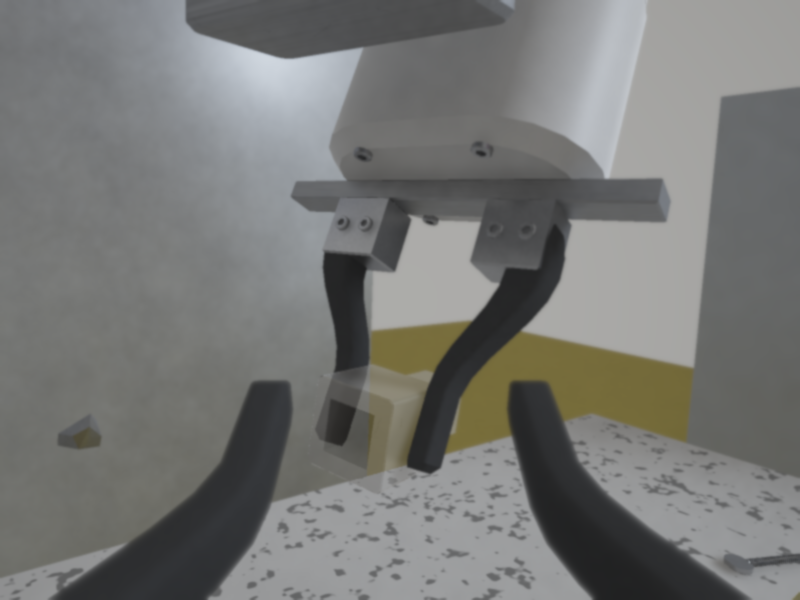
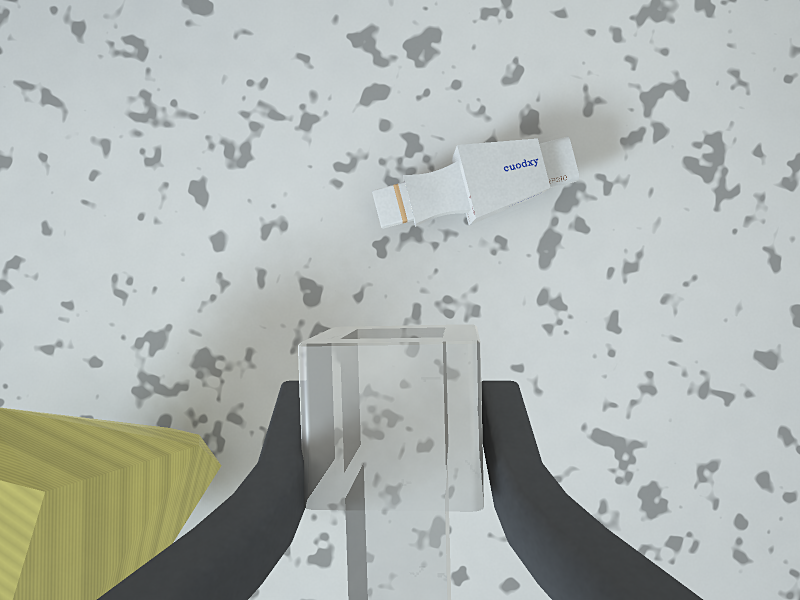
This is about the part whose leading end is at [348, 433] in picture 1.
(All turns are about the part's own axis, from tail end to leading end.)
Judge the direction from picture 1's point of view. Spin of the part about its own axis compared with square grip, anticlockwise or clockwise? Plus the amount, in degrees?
Clockwise, 6°
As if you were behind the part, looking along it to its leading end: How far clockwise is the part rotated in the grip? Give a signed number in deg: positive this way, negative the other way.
-6
